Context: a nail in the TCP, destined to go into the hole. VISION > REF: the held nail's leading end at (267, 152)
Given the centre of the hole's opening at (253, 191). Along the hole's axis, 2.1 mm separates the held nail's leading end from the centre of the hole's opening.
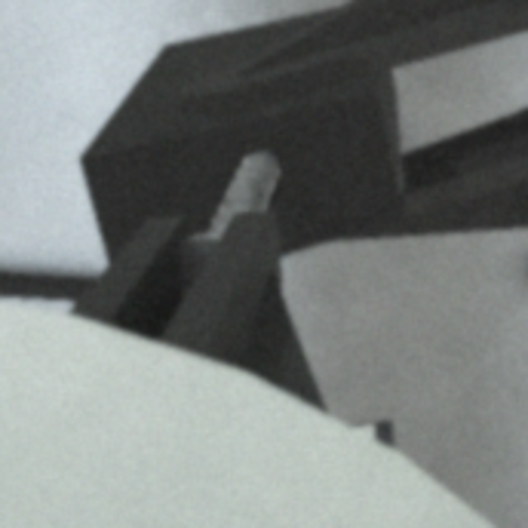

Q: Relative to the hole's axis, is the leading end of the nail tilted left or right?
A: right
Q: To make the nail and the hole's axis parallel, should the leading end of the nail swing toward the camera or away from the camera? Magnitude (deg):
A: away, 1 degree
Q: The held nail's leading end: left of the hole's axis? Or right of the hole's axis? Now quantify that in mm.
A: right, 0.3 mm
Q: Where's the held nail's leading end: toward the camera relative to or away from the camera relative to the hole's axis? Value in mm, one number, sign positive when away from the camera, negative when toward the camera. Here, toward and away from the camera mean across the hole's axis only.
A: -6.5
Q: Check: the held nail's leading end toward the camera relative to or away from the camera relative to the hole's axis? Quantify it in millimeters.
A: toward, 6.5 mm
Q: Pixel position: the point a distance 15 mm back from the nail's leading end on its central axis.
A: (249, 195)
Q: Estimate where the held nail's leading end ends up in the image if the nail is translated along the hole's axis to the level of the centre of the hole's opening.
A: (269, 147)
